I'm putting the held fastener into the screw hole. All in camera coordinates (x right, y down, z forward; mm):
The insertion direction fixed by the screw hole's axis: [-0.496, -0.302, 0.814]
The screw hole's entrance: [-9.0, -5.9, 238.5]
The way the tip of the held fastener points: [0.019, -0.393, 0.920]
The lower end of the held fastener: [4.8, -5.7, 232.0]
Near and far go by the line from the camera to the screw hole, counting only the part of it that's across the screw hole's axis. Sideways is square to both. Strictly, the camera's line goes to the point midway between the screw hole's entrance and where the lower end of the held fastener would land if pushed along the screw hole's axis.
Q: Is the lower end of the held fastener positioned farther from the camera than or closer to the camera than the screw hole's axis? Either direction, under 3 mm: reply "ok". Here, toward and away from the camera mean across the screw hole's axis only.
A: farther

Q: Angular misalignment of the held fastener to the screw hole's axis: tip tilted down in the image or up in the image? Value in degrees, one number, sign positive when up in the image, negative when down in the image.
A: +20

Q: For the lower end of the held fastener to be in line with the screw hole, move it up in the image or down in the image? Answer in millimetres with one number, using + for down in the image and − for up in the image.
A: +6.9

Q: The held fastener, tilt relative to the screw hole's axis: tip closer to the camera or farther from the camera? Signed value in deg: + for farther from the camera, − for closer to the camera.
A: +24
